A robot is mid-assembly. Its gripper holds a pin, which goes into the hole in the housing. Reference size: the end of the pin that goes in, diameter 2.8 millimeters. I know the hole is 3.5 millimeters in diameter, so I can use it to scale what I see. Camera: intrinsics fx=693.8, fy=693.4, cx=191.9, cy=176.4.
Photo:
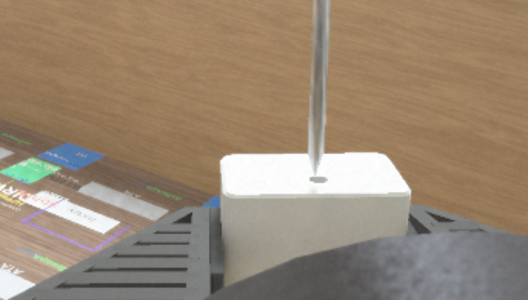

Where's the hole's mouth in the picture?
(318, 179)
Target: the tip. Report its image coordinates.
(314, 174)
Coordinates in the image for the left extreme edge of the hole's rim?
(309, 179)
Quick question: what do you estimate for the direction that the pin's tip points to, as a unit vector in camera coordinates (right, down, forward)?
[0.04, 0.91, 0.42]
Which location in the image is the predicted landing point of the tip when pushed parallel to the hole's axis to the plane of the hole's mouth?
(314, 182)
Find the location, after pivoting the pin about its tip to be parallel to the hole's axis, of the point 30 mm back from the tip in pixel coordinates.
(324, 5)
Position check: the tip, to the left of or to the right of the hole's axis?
Left
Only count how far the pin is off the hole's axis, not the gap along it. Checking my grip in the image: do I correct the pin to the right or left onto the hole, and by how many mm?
Right, 1 mm
